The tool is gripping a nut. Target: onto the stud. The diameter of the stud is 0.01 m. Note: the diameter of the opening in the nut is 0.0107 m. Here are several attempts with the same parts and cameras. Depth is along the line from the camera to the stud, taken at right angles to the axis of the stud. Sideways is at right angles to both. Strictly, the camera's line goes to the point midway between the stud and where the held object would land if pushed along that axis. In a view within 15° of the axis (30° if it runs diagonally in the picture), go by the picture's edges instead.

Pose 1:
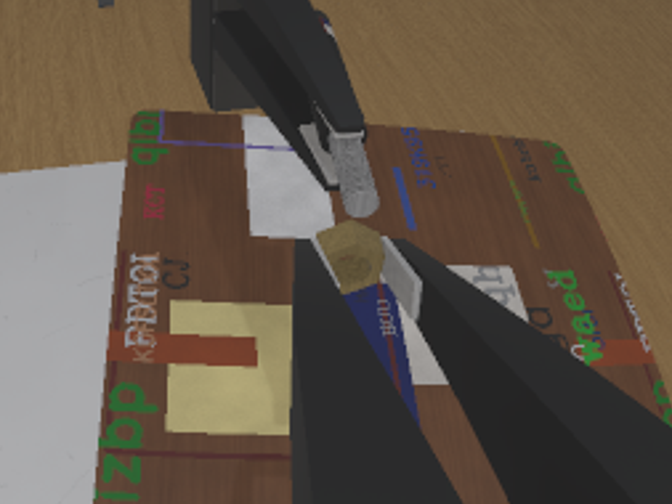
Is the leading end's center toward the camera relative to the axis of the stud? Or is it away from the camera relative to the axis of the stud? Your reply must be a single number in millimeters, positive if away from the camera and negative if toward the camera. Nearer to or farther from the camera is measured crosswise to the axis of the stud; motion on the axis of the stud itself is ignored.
-3.7

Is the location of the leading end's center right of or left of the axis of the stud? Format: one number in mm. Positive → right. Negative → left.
-6.7
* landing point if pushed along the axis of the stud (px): (335, 201)

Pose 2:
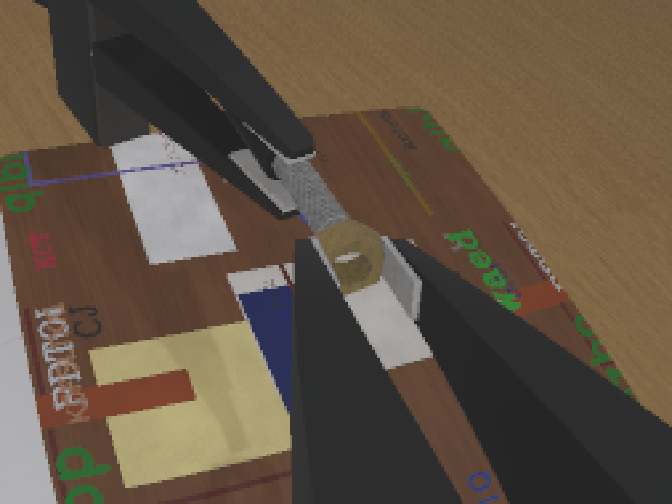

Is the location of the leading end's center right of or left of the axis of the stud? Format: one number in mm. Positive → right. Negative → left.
0.0
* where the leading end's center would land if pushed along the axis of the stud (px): (334, 231)

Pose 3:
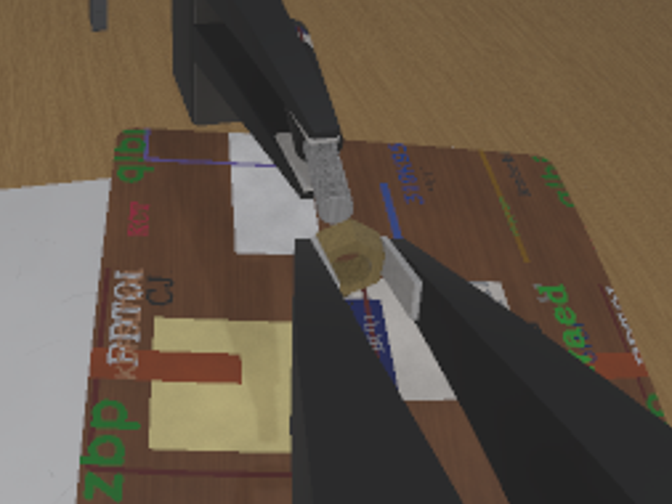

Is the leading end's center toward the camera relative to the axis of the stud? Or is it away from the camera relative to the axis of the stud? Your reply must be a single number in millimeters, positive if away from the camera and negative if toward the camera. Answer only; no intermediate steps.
0.0

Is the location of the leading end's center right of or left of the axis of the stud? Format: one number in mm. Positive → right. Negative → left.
0.0
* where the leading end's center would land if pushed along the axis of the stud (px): (336, 210)

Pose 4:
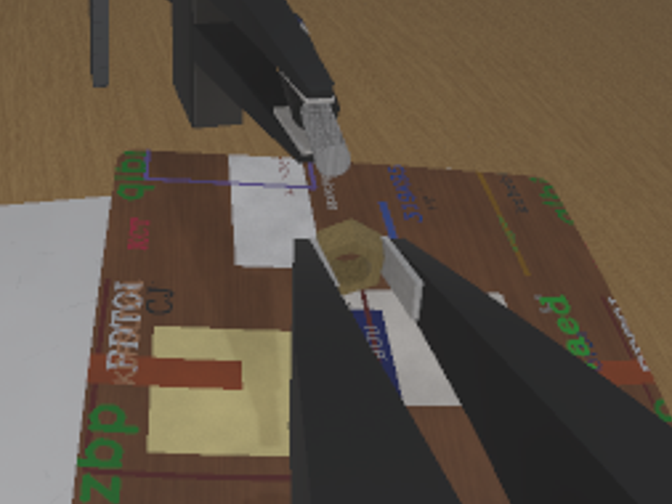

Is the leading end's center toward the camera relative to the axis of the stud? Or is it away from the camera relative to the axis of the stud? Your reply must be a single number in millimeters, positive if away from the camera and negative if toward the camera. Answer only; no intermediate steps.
10.1

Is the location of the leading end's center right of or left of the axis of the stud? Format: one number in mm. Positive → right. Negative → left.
-3.3
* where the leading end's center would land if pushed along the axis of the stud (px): (331, 195)

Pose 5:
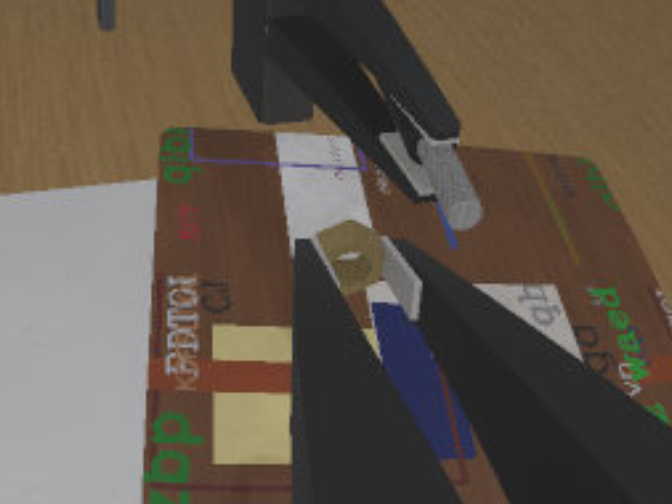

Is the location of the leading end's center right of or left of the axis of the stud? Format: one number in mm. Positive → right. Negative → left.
-31.3
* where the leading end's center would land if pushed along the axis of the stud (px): (344, 245)

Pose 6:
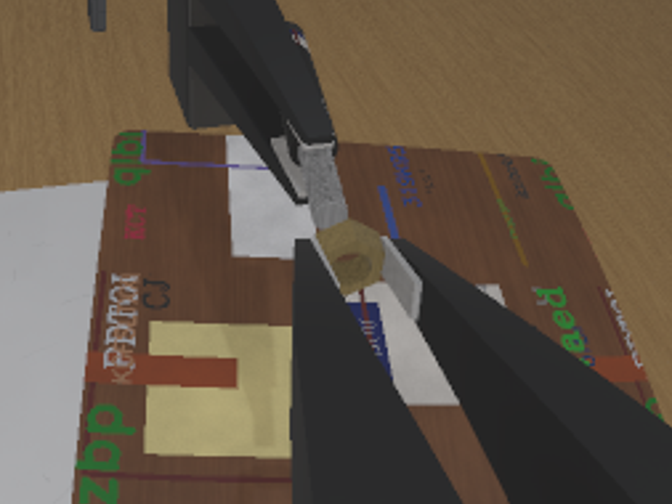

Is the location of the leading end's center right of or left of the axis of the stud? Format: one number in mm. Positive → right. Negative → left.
1.8
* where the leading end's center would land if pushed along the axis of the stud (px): (337, 217)

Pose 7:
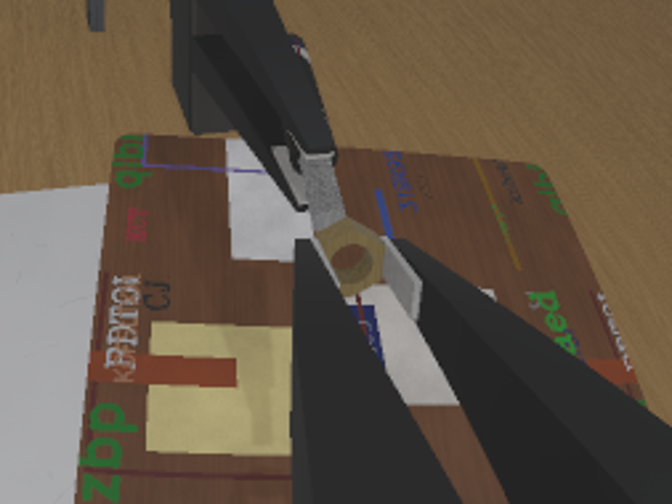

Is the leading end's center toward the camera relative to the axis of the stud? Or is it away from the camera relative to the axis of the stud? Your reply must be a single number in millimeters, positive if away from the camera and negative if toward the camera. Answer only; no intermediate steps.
-5.8

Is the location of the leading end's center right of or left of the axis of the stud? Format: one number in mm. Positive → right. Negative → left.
2.1
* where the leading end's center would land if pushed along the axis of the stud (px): (333, 207)
